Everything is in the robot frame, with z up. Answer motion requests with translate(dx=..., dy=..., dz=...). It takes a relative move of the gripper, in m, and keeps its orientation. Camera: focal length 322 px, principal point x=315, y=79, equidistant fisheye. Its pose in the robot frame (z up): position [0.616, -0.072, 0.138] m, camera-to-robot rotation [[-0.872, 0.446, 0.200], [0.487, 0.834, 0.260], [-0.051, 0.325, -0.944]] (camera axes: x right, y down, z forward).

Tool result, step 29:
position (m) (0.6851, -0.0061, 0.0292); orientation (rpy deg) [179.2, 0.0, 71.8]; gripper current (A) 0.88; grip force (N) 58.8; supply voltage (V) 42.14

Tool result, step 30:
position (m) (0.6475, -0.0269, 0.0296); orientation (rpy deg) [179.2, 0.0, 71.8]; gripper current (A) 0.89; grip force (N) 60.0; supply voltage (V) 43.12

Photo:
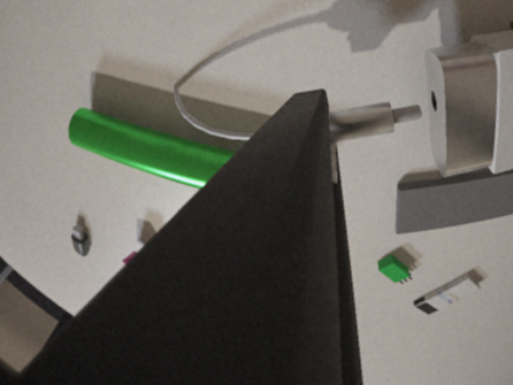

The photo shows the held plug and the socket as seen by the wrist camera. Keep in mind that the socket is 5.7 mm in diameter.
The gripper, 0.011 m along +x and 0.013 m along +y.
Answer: translate(dx=0.0110, dy=0.0130, dz=0.0000)
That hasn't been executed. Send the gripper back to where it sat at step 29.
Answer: translate(dx=0.0376, dy=0.0208, dz=-0.0004)
